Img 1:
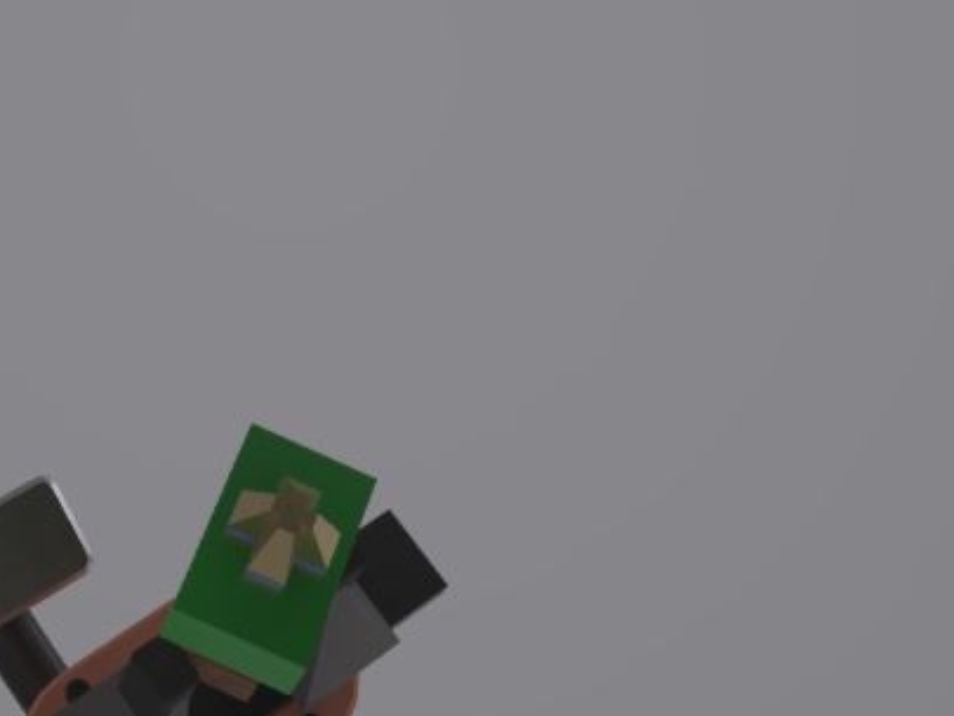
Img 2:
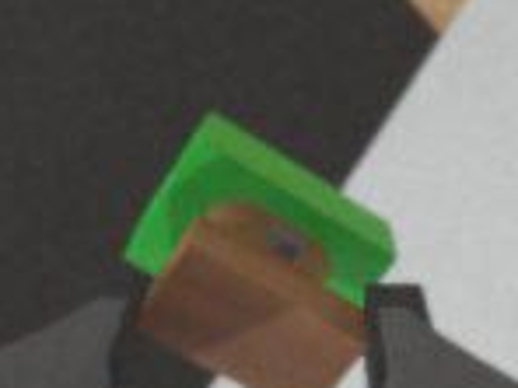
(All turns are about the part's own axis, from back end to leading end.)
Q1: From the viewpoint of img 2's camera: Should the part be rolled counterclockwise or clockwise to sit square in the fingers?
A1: Counterclockwise

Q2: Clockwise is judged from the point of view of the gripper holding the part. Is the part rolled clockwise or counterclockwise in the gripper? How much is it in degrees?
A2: Clockwise, 32 deg

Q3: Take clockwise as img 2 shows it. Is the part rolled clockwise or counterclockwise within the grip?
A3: Clockwise

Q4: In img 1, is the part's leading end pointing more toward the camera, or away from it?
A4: Toward

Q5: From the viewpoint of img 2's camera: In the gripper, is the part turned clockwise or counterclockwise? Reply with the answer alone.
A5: Clockwise
